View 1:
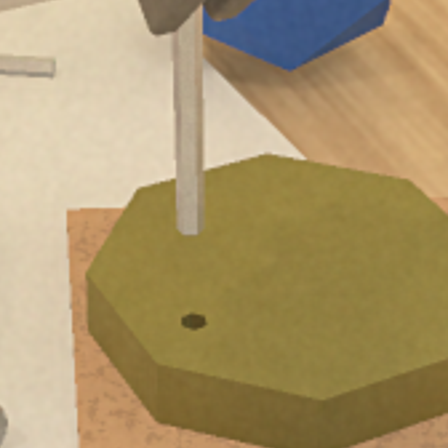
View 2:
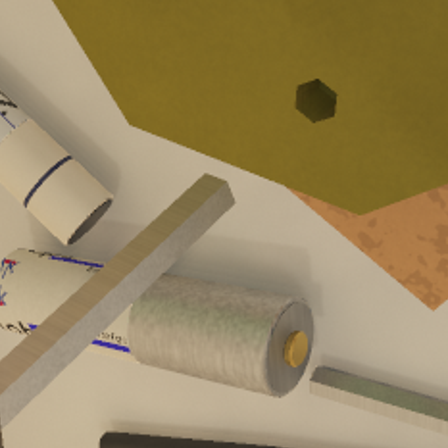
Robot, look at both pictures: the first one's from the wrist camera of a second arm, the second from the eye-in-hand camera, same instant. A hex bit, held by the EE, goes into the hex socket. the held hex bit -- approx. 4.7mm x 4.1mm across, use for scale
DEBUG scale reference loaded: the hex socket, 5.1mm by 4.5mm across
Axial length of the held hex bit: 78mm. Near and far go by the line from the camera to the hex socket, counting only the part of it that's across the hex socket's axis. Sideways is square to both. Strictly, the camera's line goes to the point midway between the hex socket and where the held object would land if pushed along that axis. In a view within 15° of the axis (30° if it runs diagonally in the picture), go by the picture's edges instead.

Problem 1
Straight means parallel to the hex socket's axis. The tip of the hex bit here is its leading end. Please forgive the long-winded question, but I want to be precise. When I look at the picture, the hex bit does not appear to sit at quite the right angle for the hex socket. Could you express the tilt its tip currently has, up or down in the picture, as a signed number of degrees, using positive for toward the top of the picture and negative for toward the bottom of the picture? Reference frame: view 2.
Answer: +2°
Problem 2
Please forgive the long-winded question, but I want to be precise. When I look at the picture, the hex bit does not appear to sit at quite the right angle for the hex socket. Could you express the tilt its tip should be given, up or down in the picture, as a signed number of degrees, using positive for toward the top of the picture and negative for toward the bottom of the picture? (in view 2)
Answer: -2°
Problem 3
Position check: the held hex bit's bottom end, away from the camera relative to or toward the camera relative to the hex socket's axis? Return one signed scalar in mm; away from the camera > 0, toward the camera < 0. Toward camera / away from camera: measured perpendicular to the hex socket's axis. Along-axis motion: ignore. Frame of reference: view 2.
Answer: 1.0
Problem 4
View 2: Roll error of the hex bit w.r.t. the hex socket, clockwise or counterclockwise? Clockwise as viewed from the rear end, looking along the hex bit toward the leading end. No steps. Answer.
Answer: counterclockwise
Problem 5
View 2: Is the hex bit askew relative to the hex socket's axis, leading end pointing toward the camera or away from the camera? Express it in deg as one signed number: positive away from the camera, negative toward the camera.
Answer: -2
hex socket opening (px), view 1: (193, 321)
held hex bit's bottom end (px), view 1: (190, 229)
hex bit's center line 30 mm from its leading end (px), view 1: (187, 69)
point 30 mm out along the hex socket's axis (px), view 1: (198, 176)
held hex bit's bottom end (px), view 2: (215, 192)
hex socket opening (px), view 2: (315, 101)
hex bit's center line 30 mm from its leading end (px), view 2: (27, 370)
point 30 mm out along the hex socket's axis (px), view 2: (160, 231)
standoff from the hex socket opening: 19.9 mm
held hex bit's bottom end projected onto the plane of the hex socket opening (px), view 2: (312, 110)
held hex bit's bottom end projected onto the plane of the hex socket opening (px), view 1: (187, 322)
